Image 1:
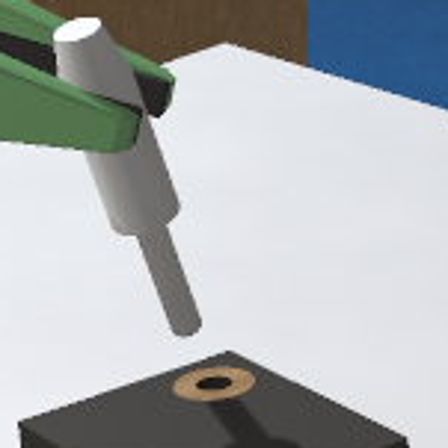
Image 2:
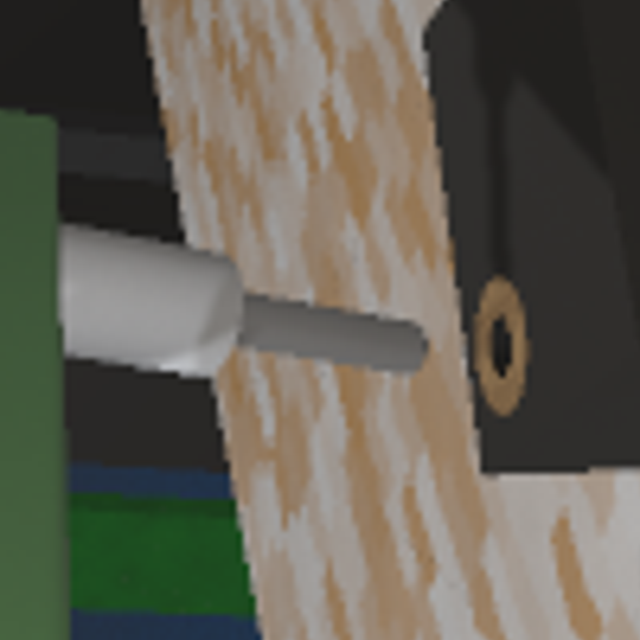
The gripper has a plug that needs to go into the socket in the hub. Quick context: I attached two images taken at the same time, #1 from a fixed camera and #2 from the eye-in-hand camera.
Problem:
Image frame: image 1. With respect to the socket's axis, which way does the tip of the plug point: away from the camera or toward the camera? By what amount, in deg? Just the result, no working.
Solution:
Away, 12°
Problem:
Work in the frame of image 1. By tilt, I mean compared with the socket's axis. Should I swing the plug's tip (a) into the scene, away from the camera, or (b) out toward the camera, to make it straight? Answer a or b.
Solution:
b
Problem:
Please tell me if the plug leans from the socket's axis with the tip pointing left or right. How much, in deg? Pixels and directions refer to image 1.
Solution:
Right, 12°
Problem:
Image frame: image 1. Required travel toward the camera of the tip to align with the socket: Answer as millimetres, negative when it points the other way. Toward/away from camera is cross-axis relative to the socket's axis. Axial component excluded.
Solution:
0
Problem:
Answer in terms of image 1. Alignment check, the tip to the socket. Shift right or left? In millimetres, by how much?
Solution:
Right, 3 mm
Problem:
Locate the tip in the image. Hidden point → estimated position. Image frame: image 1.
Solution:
(188, 330)
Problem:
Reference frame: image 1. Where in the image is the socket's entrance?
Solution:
(214, 383)
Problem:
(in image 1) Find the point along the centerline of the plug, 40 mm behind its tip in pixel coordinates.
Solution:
(89, 63)
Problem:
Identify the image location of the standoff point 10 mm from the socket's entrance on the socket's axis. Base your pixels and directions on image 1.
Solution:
(207, 311)
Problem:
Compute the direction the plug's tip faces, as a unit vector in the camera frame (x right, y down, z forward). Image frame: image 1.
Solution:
[0.23, 0.83, 0.51]
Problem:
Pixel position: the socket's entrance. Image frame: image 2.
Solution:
(501, 345)
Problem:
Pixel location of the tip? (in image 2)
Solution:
(417, 349)
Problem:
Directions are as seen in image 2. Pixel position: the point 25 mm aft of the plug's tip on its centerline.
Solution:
(125, 299)
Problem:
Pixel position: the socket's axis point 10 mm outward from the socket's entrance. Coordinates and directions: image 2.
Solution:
(379, 347)
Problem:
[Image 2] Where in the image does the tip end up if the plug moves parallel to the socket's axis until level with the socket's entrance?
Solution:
(513, 348)
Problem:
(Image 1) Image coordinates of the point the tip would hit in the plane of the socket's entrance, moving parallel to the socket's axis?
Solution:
(194, 387)
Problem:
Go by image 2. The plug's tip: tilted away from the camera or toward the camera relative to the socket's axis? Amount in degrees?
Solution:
Away, 14°
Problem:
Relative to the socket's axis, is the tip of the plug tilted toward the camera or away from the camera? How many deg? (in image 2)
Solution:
Away, 14°
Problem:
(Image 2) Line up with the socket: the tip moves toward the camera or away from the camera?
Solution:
Away
